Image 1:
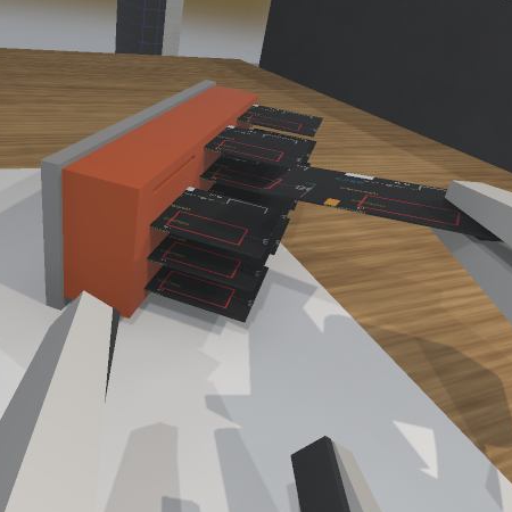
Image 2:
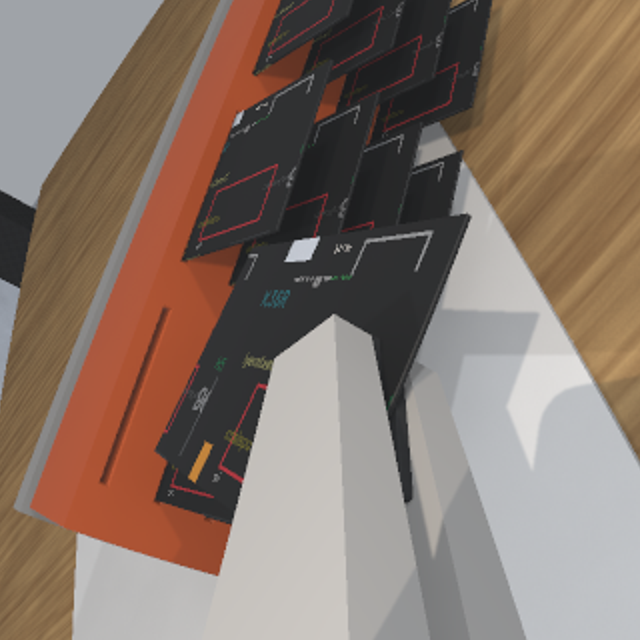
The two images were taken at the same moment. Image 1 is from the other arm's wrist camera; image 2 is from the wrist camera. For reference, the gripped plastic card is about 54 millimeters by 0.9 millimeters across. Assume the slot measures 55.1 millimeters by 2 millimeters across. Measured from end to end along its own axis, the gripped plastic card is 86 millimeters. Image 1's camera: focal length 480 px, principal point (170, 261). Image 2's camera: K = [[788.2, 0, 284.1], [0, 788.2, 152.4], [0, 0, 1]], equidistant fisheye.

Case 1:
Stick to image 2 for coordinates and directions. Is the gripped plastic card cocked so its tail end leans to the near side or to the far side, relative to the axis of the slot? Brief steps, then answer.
Tip at (205, 348)
50 mm back along its center line: (292, 367)
If it were straight, that would be at (333, 335)
The difference has a component of 39.5 px to the near side
At about 4.6 px/mm, that's 39.5 / 4.6 = 8.6 mm
Its tail end leans asin(8.6 / 50) = 10° that way, so its tip points to the far side
Answer: Near side
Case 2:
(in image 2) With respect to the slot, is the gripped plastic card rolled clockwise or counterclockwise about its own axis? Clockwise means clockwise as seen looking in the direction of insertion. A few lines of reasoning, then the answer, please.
Across its tip, its midline runs from (158, 446) to (251, 252)
Matched to the slot, that would run from (163, 448) to (246, 250)
So it's rolled about 3° clockwise
Answer: Clockwise
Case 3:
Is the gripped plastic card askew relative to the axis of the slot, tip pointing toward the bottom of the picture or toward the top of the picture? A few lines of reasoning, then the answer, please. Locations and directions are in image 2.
Tip at (205, 348)
50 mm back along its center line: (292, 367)
If it were straight, that would be at (333, 335)
The difference has a component of 30.2 px toward the bottom of the picture
At about 5.56 px/mm, that's 30.2 / 5.56 = 5.4 mm
Its tail end leans asin(5.4 / 50) = 6° that way, so its tip points toward the top of the picture
Answer: Up
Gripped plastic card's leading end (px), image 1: (279, 177)
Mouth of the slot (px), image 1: (176, 172)
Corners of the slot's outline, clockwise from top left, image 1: (153, 189), (194, 155), (194, 158), (153, 193)
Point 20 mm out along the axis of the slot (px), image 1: (215, 182)
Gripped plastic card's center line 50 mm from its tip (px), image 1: (393, 197)
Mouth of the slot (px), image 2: (136, 394)
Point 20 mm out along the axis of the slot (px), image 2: (165, 395)
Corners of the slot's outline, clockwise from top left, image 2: (164, 308), (170, 310), (107, 483), (101, 481)
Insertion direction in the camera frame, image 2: [-0.54, 0.25, 0.80]
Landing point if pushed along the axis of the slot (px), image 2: (129, 354)
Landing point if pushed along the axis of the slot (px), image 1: (184, 154)
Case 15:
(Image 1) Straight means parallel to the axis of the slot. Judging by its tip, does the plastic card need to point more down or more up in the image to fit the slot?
up
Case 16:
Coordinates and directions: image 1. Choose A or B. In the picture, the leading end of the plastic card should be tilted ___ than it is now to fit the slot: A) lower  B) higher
B
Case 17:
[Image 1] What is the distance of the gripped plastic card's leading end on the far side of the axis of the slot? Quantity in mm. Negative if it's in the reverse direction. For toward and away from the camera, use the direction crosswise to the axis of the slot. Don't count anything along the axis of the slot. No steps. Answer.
7.1
